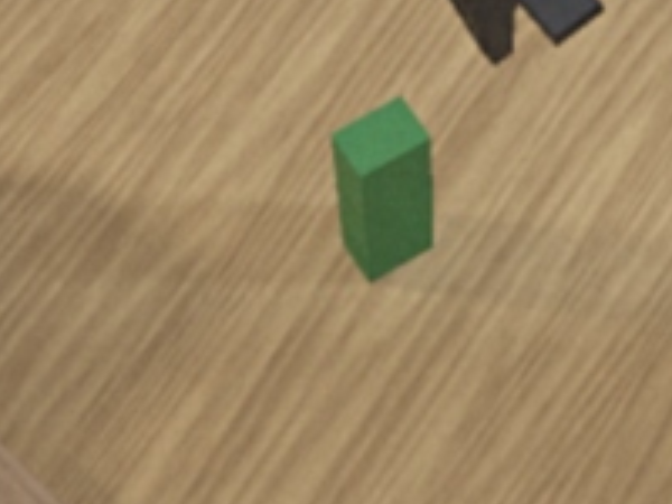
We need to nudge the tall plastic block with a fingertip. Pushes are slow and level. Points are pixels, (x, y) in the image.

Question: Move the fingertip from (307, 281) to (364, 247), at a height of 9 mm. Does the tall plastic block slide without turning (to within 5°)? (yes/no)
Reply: yes

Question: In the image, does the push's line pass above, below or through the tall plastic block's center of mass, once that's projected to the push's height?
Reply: Through it

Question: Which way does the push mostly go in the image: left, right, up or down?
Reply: right
